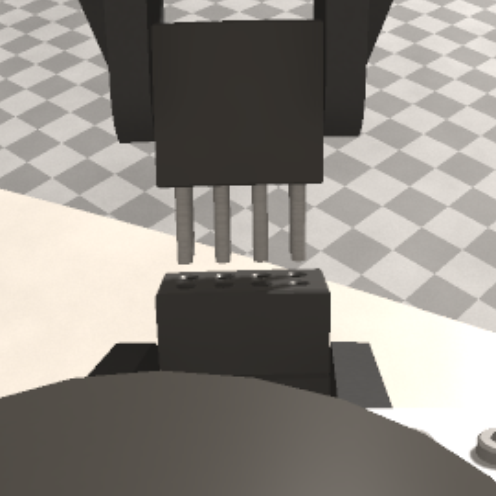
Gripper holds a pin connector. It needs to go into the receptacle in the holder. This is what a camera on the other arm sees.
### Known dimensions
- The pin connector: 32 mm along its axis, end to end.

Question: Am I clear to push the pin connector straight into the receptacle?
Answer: Yes. It's lined up and straight, so push it straight in.
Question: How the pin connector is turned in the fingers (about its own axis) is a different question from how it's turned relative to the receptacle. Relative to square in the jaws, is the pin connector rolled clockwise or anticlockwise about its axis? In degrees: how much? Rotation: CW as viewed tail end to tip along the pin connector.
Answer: 0.0°
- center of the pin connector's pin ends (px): (242, 257)
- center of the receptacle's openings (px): (242, 280)
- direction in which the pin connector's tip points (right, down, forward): [0.01, 0.93, 0.37]
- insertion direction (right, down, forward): [0.01, 0.93, 0.37]
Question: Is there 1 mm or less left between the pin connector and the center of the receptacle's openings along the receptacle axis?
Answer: no
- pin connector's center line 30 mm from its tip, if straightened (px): (237, 36)
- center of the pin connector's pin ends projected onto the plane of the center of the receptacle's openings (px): (242, 280)
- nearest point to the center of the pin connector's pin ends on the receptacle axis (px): (242, 257)
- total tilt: 0.0°
